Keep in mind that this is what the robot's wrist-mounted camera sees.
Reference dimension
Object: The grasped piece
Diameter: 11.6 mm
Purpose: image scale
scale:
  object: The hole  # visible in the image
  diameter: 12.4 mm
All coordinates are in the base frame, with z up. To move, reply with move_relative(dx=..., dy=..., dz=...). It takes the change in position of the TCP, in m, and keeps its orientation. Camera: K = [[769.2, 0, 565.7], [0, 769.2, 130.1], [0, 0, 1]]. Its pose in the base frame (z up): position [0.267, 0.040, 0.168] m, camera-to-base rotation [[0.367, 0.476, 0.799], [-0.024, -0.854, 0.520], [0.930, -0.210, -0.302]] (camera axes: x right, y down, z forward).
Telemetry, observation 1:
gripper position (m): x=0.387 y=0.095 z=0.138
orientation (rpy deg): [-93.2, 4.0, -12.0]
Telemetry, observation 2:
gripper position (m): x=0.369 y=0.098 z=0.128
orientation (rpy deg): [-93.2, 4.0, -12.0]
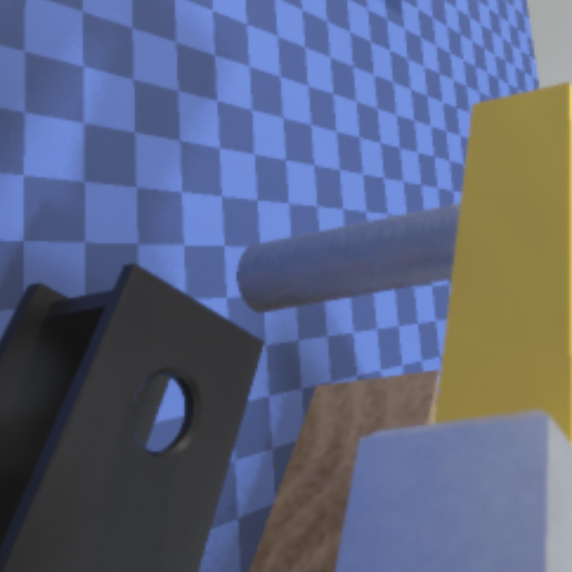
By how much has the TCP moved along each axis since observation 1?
x=-0.018 y=0.003 z=-0.010
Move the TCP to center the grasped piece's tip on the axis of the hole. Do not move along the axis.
move_relative(dx=0.003, dy=-0.019, dz=0.000)
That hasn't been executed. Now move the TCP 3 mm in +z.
move_relative(dx=0.000, dy=0.000, dz=0.003)
